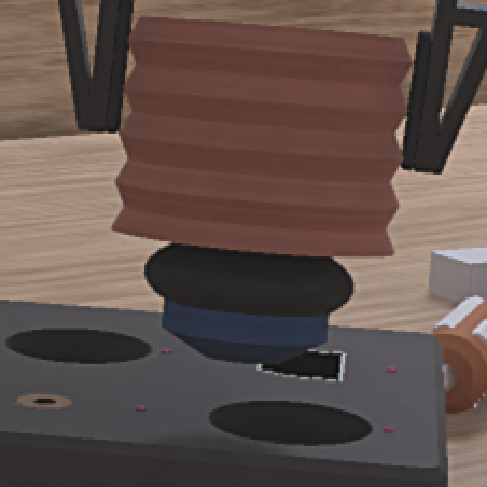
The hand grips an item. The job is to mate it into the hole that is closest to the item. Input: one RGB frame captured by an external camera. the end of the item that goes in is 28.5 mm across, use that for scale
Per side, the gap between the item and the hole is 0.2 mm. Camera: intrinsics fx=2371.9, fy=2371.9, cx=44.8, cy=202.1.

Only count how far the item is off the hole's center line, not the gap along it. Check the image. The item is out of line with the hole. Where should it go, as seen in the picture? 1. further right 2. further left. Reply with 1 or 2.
1
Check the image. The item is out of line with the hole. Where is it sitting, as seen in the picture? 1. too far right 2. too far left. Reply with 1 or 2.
2
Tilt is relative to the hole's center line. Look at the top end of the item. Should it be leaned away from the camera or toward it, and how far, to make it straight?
Toward the camera, 7 degrees
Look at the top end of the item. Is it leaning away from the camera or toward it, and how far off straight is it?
Away from the camera, 7 degrees
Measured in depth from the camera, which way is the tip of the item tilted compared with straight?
Toward the camera
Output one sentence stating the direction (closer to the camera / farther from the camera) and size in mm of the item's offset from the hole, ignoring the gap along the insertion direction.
The item is 5.6 mm closer to the camera.
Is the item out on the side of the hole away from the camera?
No
